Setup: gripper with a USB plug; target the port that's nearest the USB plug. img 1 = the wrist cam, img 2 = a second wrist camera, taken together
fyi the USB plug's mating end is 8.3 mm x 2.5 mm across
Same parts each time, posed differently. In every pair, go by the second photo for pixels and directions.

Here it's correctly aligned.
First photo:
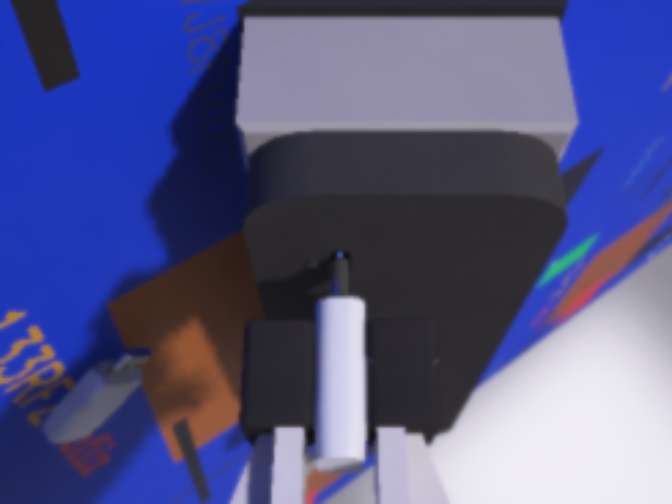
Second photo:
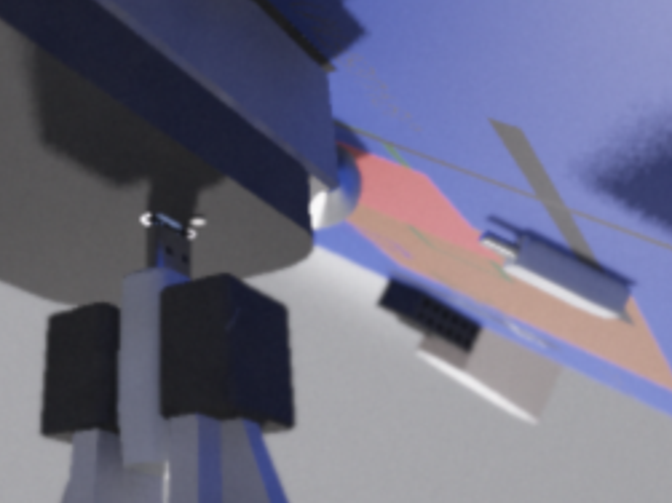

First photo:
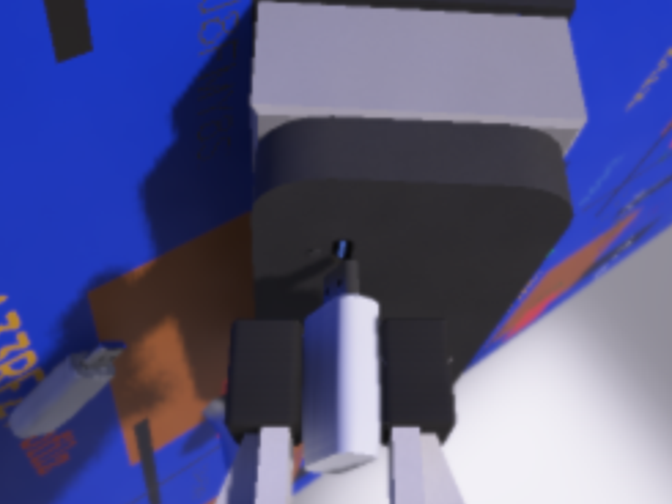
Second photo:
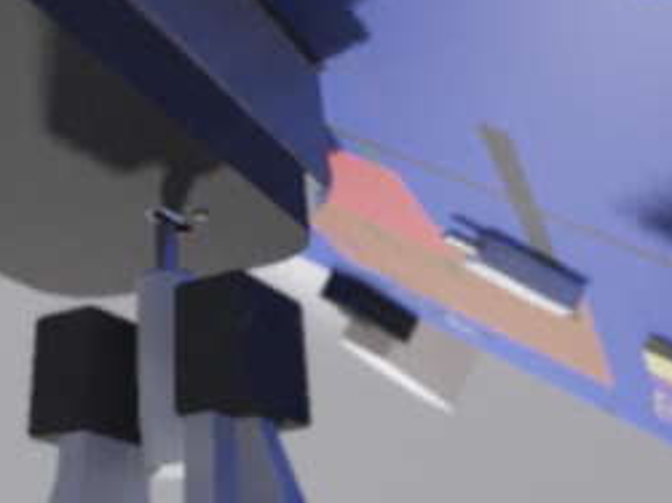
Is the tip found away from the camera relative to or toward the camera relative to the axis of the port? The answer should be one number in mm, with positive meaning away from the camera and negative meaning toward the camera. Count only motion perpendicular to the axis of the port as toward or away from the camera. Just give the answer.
-1.6

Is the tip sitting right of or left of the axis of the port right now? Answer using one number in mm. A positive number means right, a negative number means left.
-0.8

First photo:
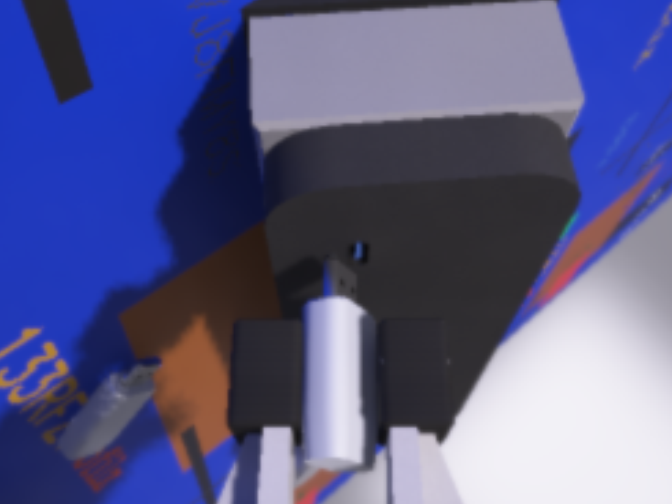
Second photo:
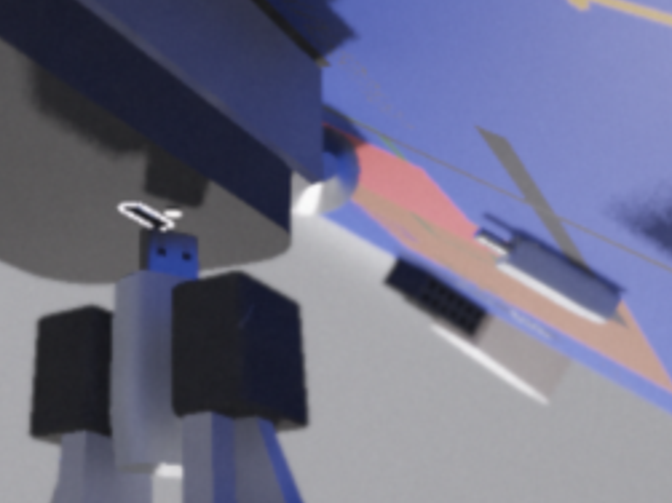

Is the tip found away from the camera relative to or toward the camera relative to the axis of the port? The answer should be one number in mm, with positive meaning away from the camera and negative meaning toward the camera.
-1.1

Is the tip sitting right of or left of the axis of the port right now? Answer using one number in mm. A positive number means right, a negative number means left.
3.1

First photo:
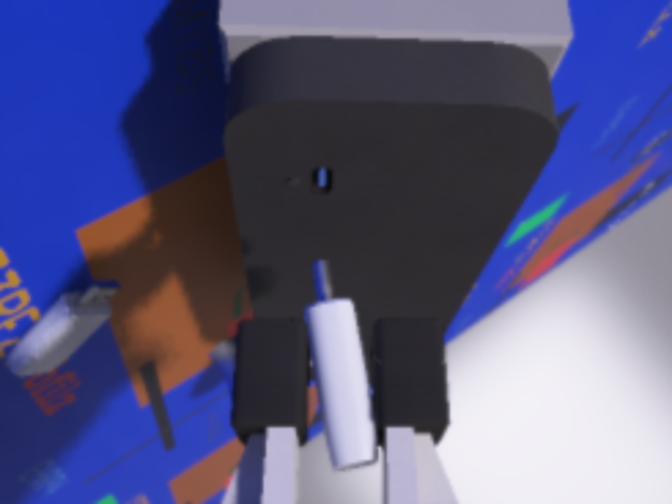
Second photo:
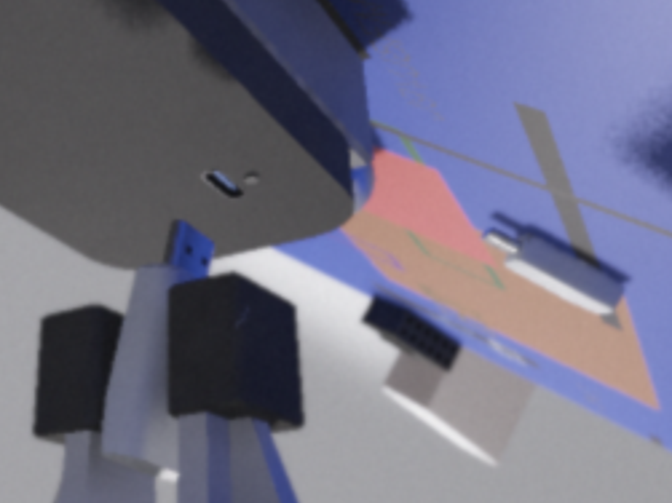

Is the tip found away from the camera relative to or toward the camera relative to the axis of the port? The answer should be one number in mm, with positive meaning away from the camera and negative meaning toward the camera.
-7.3

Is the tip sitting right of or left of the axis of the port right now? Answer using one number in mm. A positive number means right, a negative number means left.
-4.2

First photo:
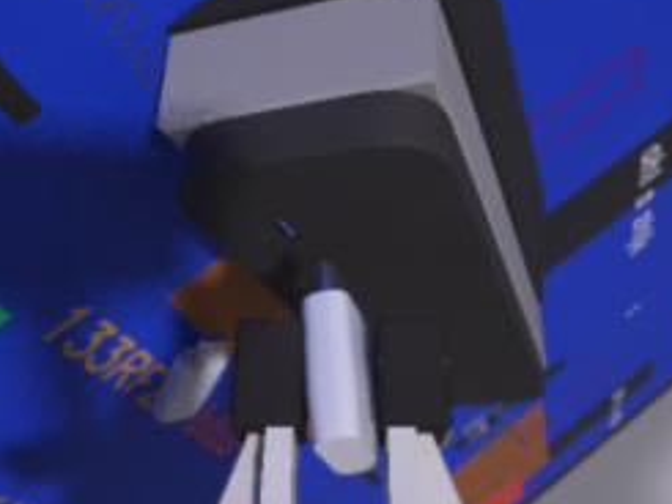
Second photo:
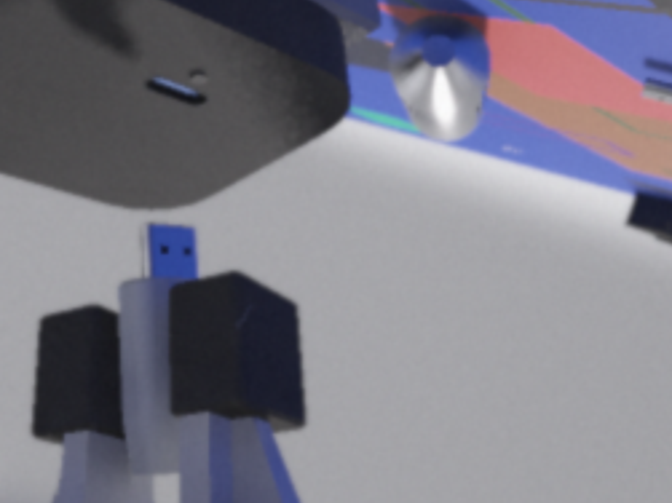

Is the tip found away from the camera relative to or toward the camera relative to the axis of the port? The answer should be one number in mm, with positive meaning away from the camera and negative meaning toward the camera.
12.7

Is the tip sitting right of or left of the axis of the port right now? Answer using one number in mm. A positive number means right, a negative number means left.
-1.4

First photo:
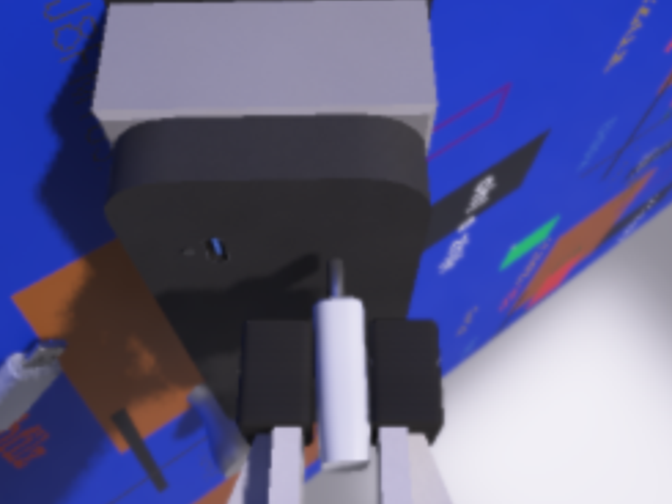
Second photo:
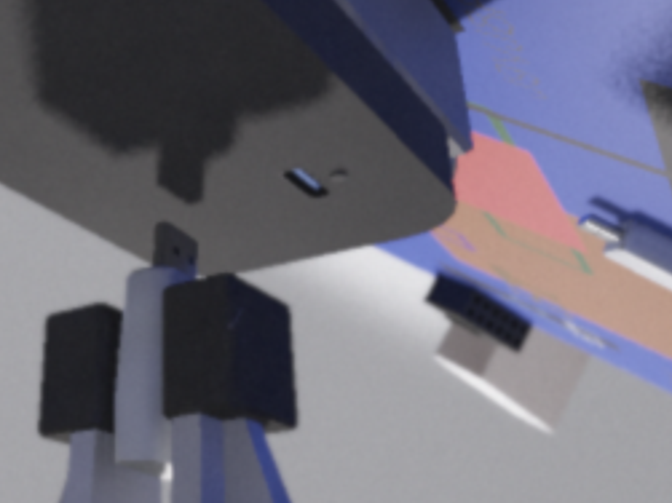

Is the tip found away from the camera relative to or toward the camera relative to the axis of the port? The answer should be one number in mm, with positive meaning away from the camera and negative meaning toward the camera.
8.3

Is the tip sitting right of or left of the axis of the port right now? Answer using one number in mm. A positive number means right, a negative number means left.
-16.2
